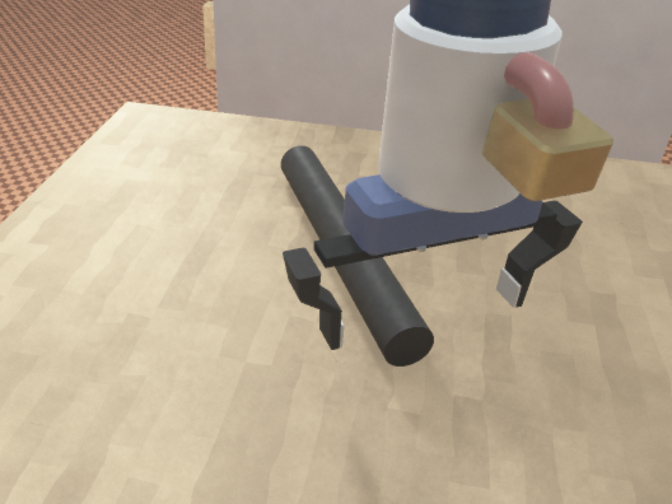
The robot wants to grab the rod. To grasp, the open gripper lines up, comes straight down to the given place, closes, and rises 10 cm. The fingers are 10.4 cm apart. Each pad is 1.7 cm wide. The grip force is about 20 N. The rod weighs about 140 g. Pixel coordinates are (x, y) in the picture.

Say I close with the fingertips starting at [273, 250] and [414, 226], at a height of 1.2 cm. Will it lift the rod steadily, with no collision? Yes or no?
Yes
